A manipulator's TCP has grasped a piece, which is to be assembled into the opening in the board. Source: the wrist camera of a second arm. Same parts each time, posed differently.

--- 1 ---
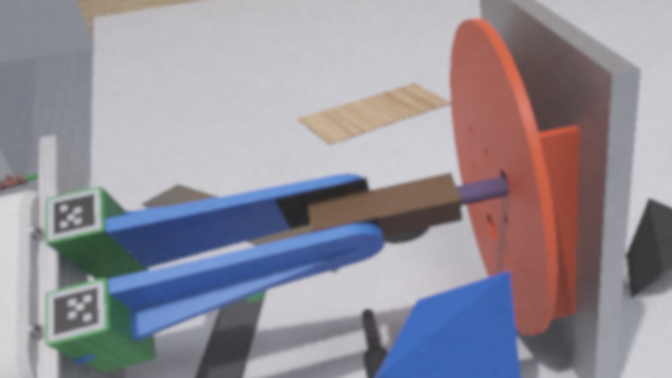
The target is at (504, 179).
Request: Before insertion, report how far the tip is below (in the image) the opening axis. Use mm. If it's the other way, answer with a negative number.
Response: +3
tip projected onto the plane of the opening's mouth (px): (506, 185)

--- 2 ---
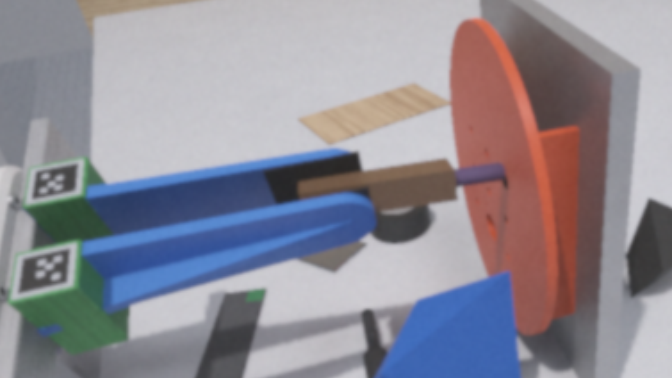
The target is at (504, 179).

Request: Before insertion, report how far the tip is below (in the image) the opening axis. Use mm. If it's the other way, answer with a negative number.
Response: -3
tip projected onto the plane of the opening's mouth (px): (506, 170)

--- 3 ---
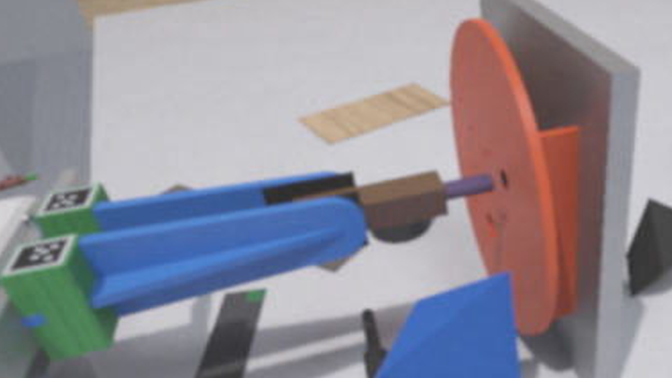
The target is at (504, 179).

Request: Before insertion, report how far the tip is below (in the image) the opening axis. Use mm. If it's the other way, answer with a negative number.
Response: 0
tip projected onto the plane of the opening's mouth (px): (504, 179)

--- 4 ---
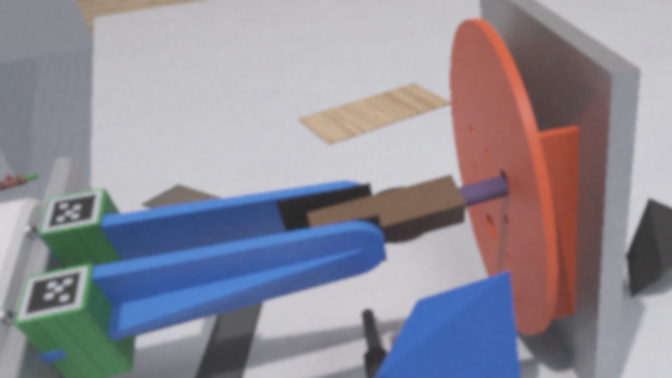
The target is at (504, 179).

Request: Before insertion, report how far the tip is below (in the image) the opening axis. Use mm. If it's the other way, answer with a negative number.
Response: +2
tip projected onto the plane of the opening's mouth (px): (506, 185)

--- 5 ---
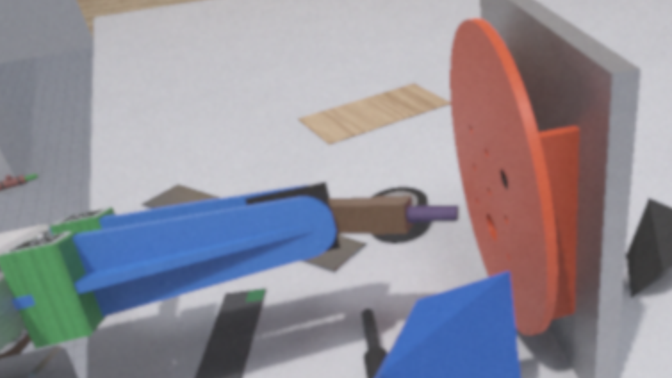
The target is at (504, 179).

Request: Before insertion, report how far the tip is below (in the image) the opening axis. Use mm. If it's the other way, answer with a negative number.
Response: +9
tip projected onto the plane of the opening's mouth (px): (504, 203)
